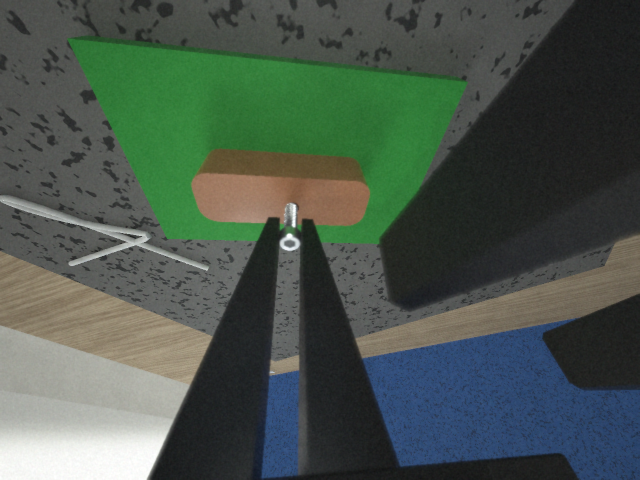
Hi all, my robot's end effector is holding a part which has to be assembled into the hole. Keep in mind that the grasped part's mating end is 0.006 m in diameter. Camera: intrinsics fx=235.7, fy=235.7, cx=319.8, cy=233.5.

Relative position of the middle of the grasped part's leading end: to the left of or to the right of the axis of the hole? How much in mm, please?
left, 1 mm

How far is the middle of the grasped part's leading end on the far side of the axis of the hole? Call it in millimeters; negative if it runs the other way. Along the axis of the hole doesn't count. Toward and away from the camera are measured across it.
0

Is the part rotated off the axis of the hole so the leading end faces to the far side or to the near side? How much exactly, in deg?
0.0 degrees
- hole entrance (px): (292, 207)
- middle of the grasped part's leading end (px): (291, 207)
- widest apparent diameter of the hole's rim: 13 px
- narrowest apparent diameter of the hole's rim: 10 px
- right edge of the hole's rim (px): (299, 208)
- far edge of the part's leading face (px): (291, 212)
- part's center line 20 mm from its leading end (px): (290, 237)
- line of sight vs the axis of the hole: 38.0 degrees
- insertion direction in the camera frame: [-0.06, -0.70, 0.71]
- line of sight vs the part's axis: 38.0 degrees

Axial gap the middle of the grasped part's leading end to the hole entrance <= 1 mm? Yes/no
yes
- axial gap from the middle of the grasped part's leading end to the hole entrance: 0 mm
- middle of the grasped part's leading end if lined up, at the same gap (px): (292, 208)
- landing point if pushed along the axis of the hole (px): (291, 207)
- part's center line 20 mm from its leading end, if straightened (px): (290, 237)
